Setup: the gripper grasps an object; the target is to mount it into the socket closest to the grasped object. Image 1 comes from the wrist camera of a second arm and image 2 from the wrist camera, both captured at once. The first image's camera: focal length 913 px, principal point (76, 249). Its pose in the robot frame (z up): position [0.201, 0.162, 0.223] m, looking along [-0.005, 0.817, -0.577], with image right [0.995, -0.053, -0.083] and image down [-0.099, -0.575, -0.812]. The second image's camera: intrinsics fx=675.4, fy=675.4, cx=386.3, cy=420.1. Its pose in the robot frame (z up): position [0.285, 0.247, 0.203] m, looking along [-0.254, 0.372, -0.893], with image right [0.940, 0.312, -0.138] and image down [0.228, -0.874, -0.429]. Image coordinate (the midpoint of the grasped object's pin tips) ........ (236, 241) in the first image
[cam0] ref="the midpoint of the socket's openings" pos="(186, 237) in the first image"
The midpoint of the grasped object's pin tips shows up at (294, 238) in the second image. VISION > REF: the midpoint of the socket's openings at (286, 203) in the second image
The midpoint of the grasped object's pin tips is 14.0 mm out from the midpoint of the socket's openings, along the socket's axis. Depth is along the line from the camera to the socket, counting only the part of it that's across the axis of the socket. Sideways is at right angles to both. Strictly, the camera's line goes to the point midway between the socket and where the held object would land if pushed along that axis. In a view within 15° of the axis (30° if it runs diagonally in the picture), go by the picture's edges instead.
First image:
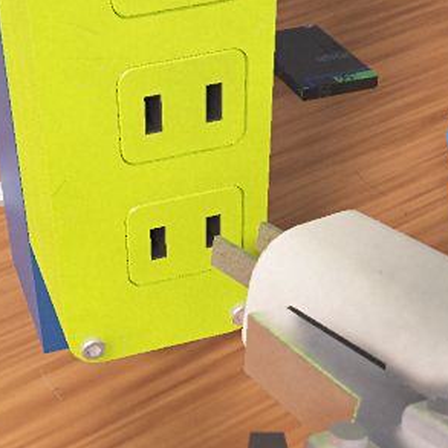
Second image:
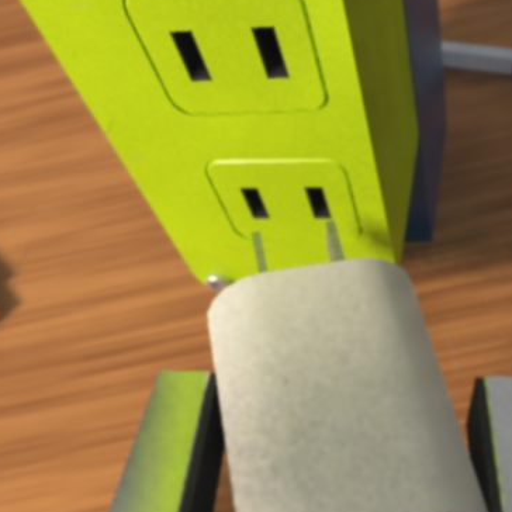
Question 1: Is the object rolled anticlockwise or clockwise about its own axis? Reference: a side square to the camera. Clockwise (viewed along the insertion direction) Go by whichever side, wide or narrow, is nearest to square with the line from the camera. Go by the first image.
anticlockwise
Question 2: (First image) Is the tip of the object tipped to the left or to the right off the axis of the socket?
left
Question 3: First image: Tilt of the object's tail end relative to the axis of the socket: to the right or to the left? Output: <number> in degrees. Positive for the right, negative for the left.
19.1
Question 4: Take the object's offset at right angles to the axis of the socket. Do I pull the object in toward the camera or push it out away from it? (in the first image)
Push it out away from the camera, 3 mm.
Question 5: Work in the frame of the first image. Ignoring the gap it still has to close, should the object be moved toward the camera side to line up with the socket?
No
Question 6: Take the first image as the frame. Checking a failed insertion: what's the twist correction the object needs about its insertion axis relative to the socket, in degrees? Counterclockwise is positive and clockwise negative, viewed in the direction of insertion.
10.4°
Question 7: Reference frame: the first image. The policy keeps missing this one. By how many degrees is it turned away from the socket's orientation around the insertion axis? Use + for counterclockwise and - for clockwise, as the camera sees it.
-10.4°
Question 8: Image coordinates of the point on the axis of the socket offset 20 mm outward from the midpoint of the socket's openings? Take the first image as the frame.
(219, 290)
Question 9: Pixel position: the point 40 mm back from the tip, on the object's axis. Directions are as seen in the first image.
(398, 338)
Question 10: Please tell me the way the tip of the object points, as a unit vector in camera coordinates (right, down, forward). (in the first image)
[-0.57, -0.42, 0.70]
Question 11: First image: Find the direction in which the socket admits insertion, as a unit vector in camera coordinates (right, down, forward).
[-0.24, -0.55, 0.80]
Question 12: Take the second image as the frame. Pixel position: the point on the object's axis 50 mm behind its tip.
(355, 500)
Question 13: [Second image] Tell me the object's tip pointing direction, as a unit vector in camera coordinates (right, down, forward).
[-0.23, -0.85, 0.46]
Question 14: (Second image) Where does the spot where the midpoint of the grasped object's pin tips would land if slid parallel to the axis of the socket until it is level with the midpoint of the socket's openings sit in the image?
(308, 177)
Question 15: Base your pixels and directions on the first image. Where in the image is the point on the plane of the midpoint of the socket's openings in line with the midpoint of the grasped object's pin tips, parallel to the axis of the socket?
(211, 206)
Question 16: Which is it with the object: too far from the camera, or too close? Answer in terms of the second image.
Too close to the camera, 8 mm.
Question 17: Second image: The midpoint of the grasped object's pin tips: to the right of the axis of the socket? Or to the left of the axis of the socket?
right
